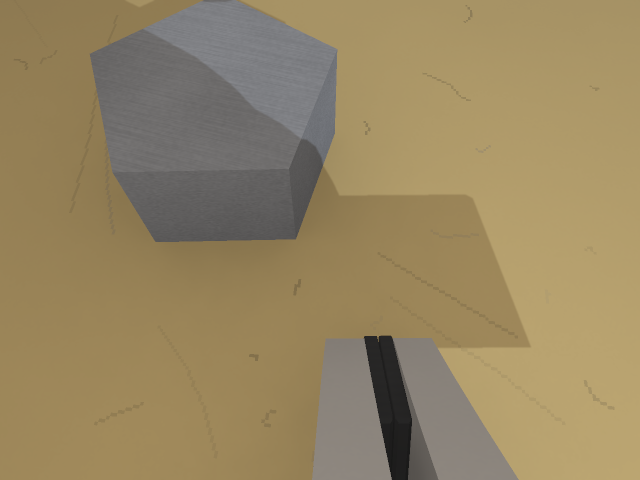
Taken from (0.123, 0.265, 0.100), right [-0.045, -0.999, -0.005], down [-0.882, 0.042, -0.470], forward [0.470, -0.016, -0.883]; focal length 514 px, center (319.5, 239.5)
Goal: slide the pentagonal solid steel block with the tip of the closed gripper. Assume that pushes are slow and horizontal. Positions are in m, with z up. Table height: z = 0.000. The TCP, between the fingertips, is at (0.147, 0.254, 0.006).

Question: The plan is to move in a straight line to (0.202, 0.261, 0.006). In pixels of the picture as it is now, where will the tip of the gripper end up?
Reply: (325, 127)

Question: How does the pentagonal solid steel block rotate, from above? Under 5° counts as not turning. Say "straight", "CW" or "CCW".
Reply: CCW

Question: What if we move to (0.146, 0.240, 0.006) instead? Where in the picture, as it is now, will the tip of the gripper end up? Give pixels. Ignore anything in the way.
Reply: (456, 365)
